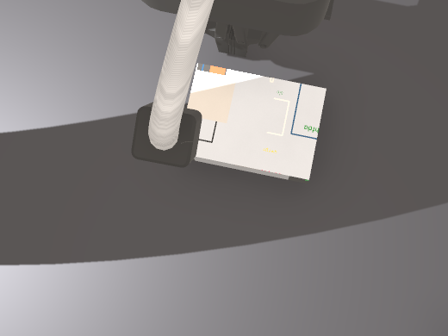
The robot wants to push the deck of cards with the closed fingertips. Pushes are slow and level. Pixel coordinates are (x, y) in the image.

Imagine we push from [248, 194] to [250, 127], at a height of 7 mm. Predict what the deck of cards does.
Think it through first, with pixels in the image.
In the image, it goes mostly up.
The center of mass is at [252, 123].
The push's line passes through the center of mass.
Pushing up, through the center of mass, slides it with almost no turn.
Answer: It slides along with almost no turn.
